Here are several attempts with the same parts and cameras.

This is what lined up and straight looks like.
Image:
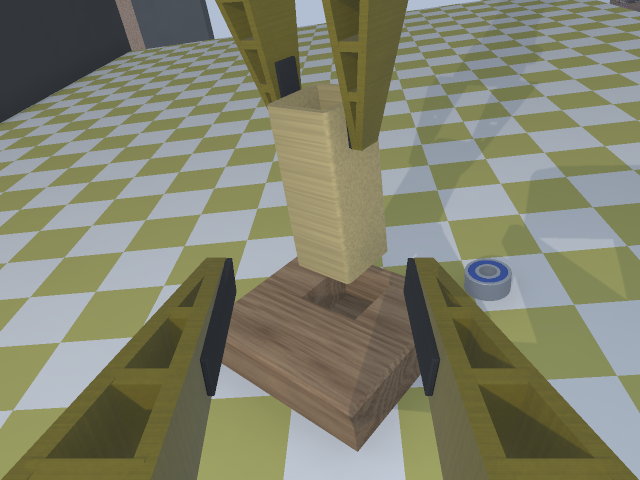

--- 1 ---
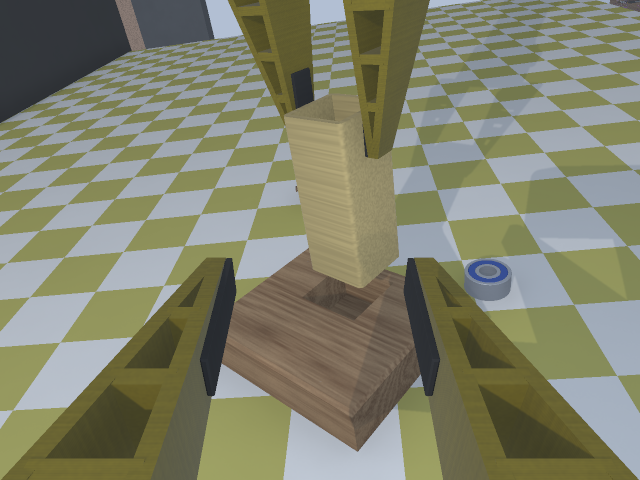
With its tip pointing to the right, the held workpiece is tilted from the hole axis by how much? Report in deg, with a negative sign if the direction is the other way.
0
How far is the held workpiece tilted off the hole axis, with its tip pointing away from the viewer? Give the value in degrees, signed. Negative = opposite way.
0
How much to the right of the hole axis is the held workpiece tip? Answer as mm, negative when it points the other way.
5
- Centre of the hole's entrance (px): (347,290)

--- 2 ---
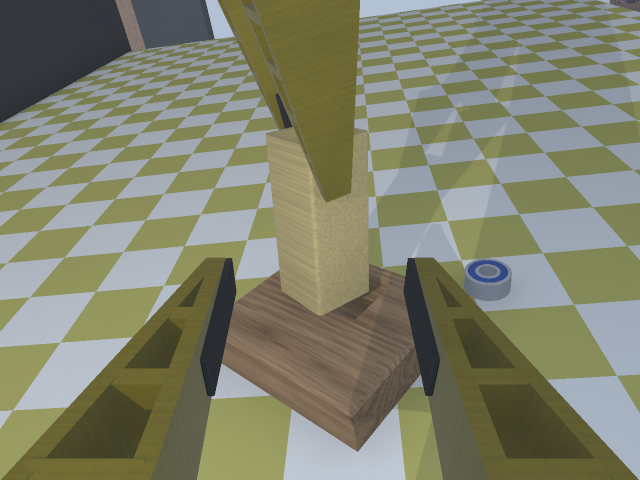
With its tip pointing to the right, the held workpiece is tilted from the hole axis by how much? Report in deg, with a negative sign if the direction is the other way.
-5
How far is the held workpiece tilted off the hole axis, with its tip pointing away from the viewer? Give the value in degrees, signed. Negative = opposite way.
-5
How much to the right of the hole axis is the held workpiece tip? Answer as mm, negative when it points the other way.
-10
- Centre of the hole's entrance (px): (347,290)

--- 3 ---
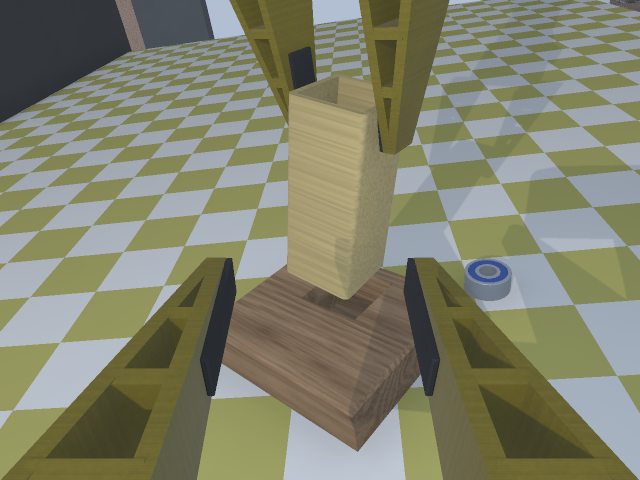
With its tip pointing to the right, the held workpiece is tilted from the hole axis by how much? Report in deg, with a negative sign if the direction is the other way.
-11
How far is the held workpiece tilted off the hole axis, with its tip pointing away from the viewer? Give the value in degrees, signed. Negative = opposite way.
3
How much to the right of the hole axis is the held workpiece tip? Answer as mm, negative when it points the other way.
-4
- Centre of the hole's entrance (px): (347,290)

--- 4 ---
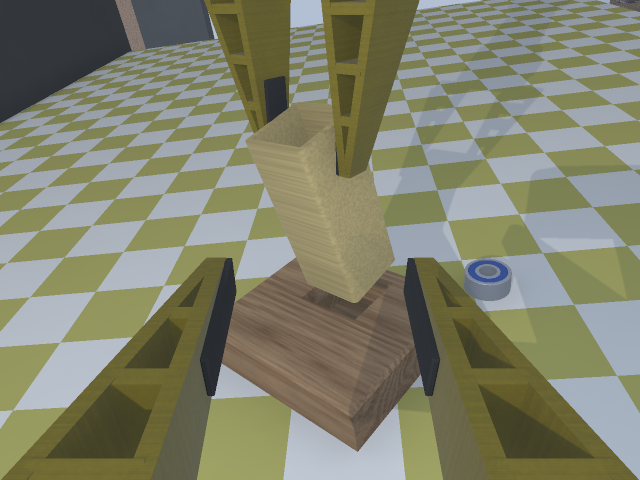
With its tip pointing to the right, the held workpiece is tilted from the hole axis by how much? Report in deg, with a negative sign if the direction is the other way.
9
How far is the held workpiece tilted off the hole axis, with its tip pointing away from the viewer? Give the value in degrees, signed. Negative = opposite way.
6
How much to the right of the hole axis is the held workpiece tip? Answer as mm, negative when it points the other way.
2
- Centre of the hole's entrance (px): (347,290)

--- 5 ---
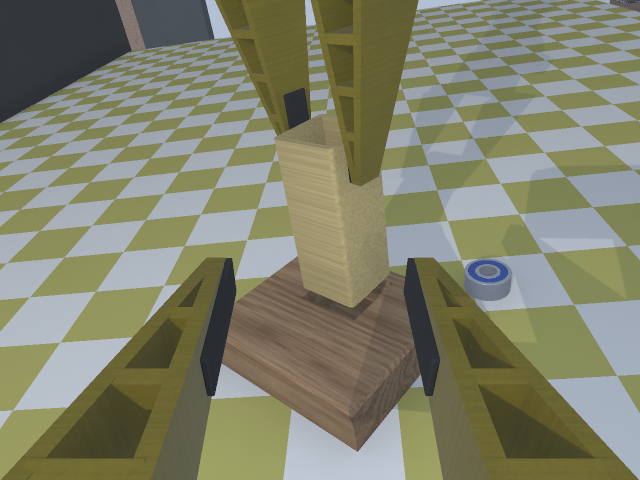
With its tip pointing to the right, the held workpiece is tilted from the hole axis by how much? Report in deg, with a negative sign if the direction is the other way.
0
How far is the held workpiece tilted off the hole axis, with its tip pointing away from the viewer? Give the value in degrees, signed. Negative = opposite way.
0
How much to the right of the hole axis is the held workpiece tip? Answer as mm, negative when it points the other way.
0
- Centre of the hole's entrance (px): (347,290)

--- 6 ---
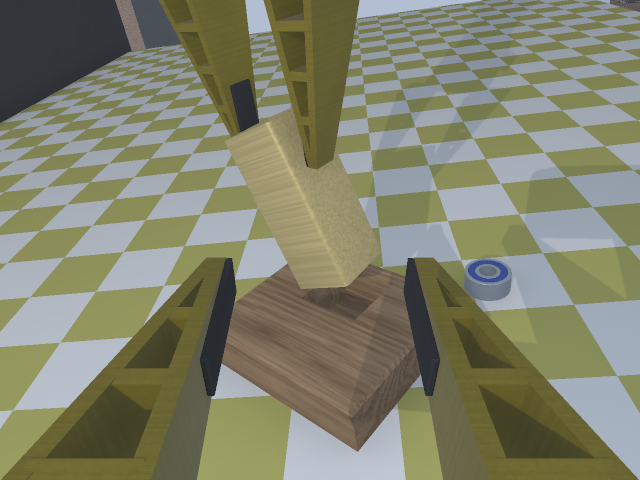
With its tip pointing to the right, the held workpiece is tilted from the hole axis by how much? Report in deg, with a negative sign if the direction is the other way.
16
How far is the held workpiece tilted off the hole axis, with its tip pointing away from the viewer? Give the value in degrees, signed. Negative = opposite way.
-13
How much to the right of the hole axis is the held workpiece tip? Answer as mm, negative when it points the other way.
-2
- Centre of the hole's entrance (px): (347,290)

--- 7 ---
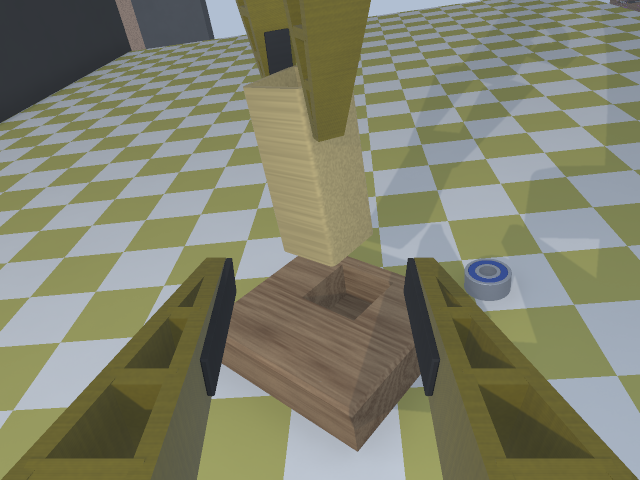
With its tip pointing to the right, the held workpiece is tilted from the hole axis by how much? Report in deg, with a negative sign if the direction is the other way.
2
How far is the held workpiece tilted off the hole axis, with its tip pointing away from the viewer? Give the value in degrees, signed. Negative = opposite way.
-1
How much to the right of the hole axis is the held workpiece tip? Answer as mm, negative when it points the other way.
-5
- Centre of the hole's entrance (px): (347,290)
